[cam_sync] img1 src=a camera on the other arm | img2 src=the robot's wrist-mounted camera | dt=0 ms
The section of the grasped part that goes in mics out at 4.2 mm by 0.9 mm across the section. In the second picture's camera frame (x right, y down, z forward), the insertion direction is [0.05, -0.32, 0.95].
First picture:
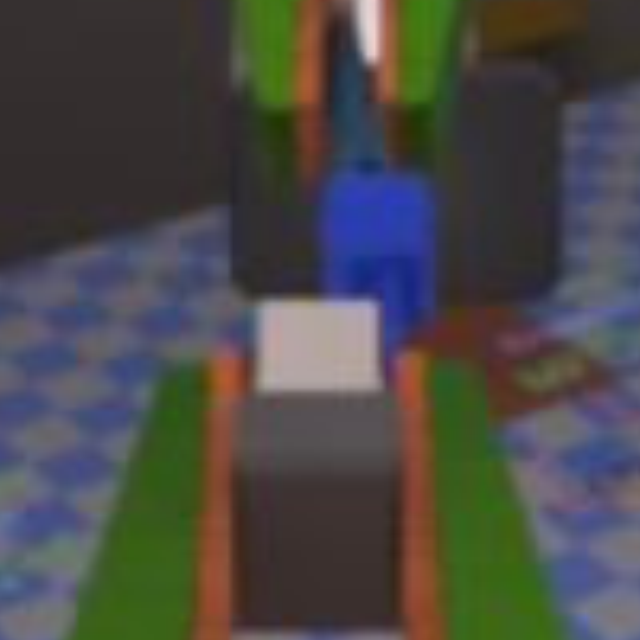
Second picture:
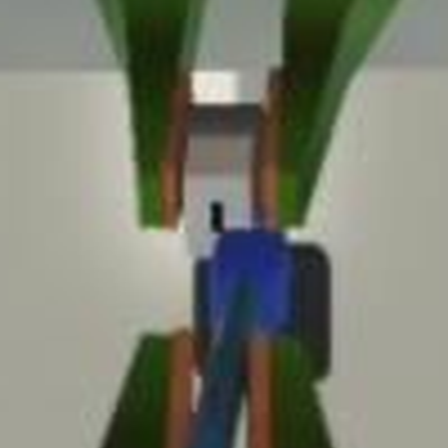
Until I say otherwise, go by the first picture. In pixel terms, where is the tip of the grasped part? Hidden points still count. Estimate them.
[399, 361]
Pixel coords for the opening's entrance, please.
[318, 366]
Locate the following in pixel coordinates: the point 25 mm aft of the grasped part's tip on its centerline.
[375, 234]
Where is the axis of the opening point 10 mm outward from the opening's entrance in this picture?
[318, 300]
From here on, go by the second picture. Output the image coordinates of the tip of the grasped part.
[264, 219]
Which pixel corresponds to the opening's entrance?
[217, 217]
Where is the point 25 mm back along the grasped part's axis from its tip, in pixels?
[247, 288]
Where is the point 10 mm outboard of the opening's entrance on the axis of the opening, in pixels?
[213, 250]
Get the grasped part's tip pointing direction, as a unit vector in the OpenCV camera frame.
[0.10, -0.22, 0.97]
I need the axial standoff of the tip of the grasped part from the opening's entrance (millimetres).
0.4 mm
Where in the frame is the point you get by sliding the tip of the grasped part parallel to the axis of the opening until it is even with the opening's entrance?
[264, 218]
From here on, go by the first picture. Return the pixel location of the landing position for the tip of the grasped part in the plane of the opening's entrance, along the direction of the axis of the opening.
[399, 364]
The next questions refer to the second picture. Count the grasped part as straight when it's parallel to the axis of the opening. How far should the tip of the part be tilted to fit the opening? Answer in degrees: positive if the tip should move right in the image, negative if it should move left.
-3.7°
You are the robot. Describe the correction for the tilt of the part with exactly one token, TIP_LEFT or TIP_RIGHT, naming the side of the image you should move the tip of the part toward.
TIP_LEFT
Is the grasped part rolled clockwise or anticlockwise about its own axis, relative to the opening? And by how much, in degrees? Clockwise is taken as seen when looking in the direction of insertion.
Hard to tell from this view: somewhere between 6.0° clockwise and 28.0° anticlockwise. I'd look again from closer, or from another side.
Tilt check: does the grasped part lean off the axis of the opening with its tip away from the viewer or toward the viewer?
away
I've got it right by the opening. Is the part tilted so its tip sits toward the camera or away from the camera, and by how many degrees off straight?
Tip away from the camera, 5.9°
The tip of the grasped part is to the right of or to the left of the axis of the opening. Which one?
right
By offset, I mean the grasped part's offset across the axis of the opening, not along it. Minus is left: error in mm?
6.5 mm
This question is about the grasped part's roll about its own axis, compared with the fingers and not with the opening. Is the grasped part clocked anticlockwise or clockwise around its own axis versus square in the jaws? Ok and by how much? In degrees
Can't tell exactly from this view: somewhere between 17.0° clockwise and 18.0° anticlockwise. A closer look or another angle would help.
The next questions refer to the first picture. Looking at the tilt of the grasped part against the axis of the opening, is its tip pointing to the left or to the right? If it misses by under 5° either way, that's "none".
none
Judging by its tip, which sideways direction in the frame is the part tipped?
Right
